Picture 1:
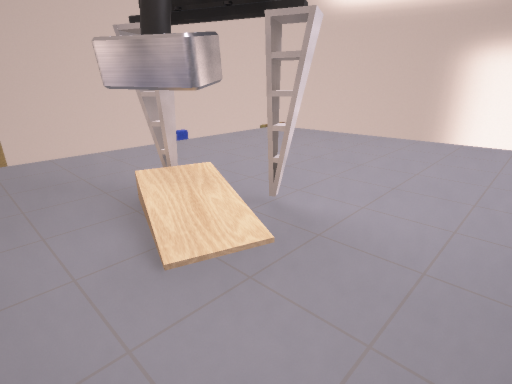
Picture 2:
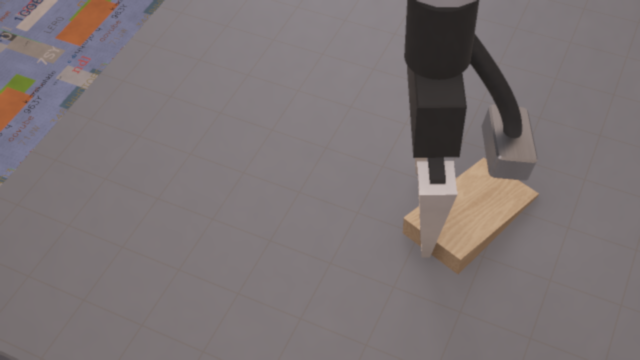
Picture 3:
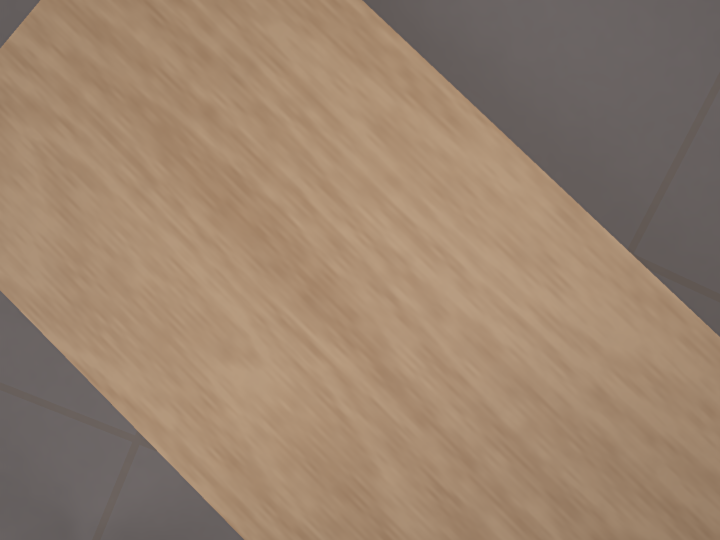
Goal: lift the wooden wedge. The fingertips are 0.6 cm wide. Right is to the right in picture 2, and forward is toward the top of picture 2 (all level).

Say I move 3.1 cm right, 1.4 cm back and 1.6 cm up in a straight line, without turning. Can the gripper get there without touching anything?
No.
